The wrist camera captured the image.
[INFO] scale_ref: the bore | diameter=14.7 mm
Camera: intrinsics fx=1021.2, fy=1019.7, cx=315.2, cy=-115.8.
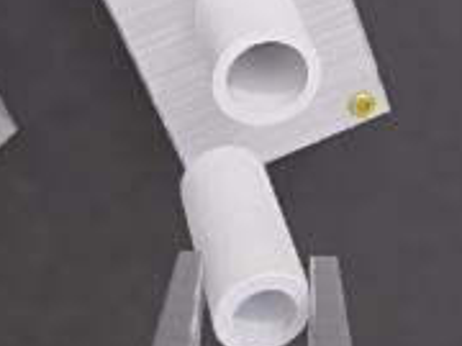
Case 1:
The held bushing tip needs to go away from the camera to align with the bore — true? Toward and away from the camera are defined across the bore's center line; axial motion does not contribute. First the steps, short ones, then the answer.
Tip at (223, 182), bore at (267, 78)
Gap along the axis ≈ 16.5 mm
Pushed straight in, it lands at (209, 124)
Its miss has a component of 26.5 px away from the camera
Scale that way ≈ 4.82 px/mm
Offset = 26.5 / 4.82 = 5.5 mm
Final answer: no
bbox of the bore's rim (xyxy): [225, 40, 308, 114]
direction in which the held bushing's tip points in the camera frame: [-0.27, -0.36, 0.89]
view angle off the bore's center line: 33 degrees
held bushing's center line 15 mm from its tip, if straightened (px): (238, 245)
